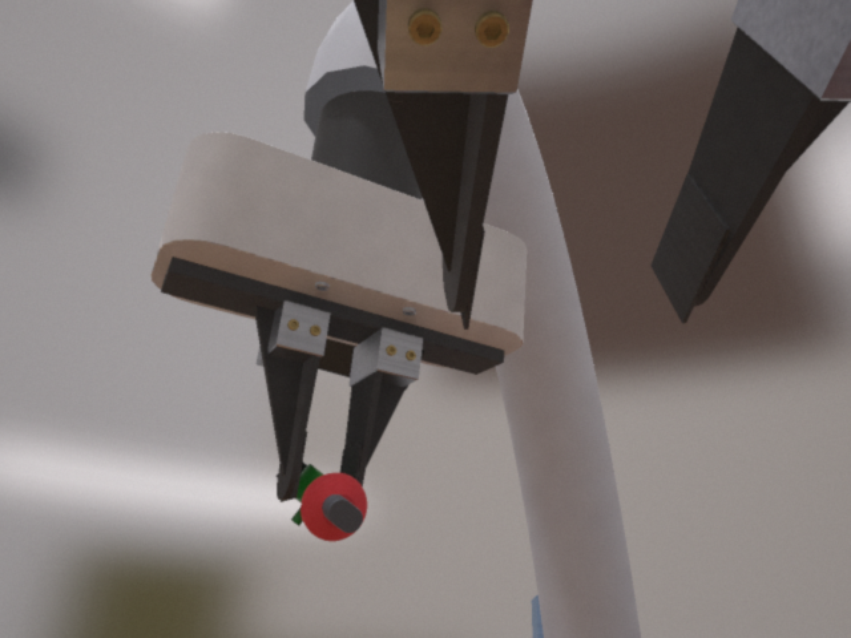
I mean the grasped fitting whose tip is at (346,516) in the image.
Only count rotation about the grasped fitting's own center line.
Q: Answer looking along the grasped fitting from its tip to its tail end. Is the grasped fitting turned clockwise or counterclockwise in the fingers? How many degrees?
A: Clockwise, 26°
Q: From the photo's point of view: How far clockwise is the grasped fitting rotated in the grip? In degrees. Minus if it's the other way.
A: 26
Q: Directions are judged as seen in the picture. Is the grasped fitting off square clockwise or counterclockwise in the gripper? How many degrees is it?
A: Clockwise, 26°
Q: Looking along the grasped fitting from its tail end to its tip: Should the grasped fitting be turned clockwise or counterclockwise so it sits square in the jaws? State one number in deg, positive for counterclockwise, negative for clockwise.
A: -26
